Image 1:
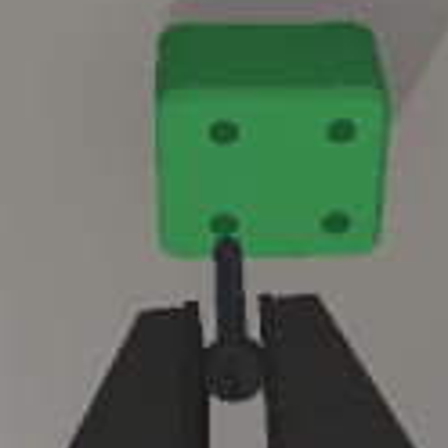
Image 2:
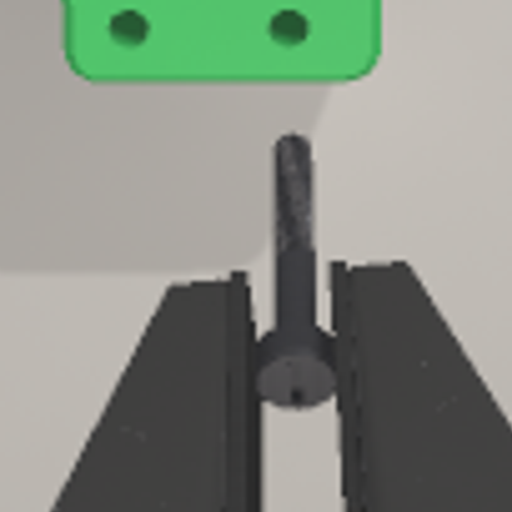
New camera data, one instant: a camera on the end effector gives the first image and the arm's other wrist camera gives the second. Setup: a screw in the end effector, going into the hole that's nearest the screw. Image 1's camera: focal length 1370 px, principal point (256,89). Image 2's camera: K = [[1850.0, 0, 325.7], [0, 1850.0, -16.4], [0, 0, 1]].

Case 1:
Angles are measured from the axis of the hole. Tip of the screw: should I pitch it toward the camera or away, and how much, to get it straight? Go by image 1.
Toward, 11.2°

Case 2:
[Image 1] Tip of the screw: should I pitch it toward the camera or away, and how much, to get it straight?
Toward, 11.2°
